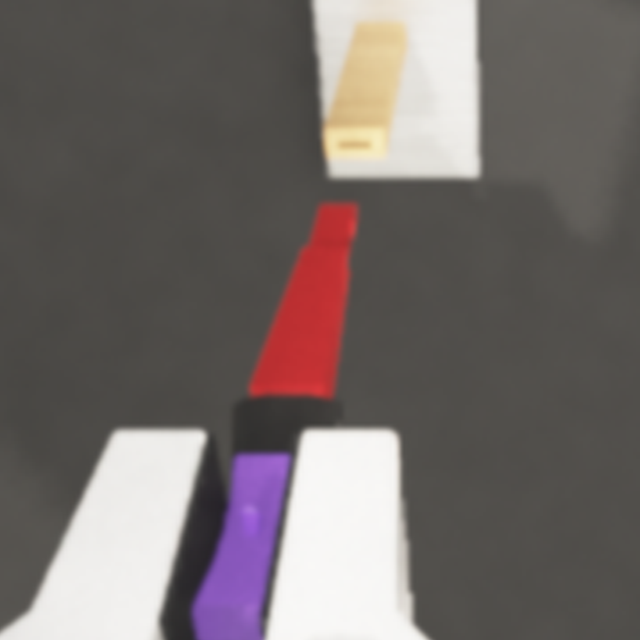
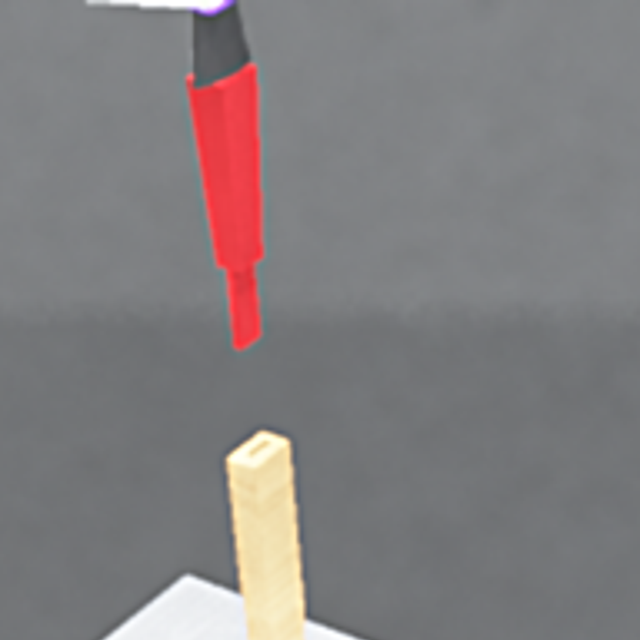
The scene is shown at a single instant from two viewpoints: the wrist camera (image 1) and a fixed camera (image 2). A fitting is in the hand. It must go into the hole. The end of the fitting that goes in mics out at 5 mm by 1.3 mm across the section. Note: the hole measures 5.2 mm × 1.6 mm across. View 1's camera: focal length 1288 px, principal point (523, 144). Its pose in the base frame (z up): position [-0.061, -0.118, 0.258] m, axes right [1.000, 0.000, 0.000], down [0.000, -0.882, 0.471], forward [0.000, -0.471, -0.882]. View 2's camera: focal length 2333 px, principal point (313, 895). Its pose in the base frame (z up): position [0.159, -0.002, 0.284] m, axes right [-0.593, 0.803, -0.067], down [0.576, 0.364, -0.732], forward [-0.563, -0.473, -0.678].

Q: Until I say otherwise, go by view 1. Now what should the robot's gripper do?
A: It's lined up and straight, so guide it straight in.
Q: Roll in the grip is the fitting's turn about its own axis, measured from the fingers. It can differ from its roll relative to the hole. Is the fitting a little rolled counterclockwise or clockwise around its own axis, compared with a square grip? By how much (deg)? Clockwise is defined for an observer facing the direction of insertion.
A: Hard to tell from this view: probably between 16° clockwise and 13° counterclockwise. I'd look again from closer, or from another side.
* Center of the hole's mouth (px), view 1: (354, 144)
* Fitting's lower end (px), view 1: (339, 208)
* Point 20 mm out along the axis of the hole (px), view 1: (338, 212)
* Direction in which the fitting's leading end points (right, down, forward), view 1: [0.00, -0.47, 0.88]
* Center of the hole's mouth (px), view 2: (258, 448)
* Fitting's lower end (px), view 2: (247, 342)
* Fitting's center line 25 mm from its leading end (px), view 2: (233, 190)
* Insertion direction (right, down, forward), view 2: [0.07, 0.73, 0.68]
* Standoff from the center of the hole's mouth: 19.0 mm
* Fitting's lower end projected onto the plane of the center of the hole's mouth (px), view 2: (258, 448)
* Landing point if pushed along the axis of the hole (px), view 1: (354, 144)
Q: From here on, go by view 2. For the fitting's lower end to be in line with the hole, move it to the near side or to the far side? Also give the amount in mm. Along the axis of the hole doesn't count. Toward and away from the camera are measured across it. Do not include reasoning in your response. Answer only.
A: 0.0 mm
